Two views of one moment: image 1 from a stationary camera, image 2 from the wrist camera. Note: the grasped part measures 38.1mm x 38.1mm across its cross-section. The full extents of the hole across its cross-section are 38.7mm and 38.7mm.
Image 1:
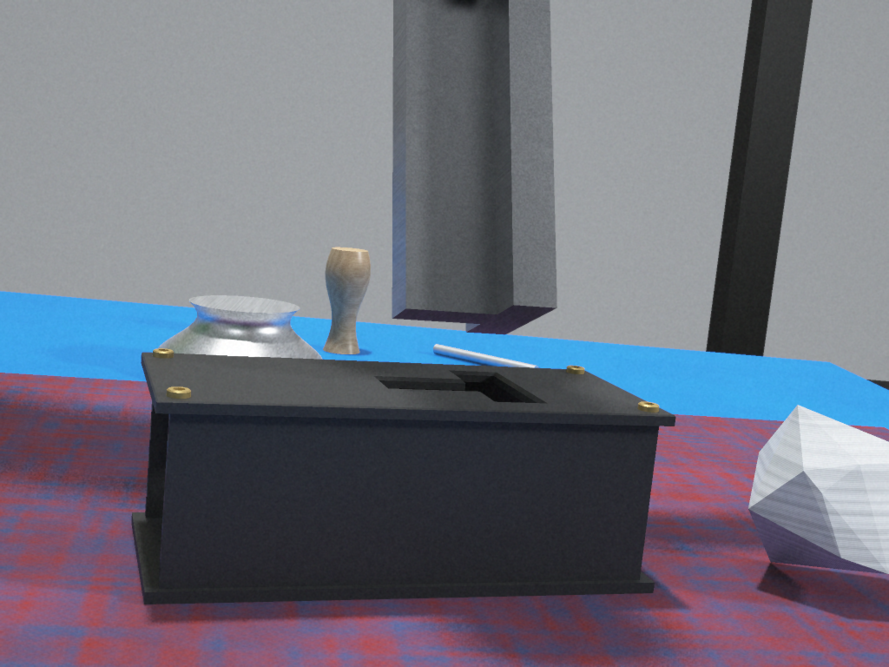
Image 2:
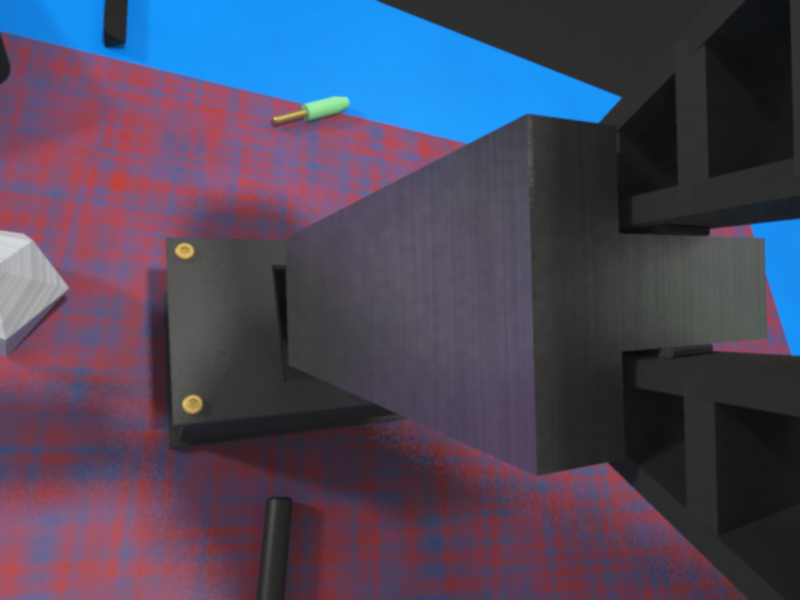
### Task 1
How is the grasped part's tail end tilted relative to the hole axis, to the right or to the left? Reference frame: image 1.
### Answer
left

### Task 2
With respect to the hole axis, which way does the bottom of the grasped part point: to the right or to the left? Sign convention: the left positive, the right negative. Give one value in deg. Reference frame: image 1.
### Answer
-6

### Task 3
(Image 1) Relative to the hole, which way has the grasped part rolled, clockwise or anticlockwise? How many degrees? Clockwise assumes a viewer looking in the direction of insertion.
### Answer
0 degrees

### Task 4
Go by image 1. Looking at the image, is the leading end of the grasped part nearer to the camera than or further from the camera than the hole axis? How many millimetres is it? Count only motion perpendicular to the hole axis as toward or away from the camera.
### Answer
0.8 mm further

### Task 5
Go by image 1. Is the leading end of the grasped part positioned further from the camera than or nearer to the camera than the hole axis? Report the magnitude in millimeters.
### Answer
0.8 mm further

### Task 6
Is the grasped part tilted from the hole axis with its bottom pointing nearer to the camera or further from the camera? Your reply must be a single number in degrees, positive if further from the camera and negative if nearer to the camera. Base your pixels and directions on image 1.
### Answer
-20
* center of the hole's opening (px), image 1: (451, 384)
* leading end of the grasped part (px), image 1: (465, 317)
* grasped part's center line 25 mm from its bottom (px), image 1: (464, 230)
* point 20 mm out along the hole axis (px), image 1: (459, 313)
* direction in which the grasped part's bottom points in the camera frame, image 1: [0.00, 0.98, -0.19]
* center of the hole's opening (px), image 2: (336, 319)
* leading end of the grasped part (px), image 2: (347, 299)
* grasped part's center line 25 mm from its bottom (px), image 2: (376, 299)
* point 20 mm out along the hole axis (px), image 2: (354, 297)
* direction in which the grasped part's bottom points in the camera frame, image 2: [-0.41, 0.01, 0.91]
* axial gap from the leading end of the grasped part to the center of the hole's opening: 18.7 mm
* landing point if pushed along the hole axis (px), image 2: (331, 319)
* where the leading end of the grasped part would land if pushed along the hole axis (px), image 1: (458, 384)

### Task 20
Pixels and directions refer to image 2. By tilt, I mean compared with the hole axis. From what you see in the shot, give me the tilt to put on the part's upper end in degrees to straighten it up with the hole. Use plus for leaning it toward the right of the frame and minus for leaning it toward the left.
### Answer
-3°

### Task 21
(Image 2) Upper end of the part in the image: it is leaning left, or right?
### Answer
right
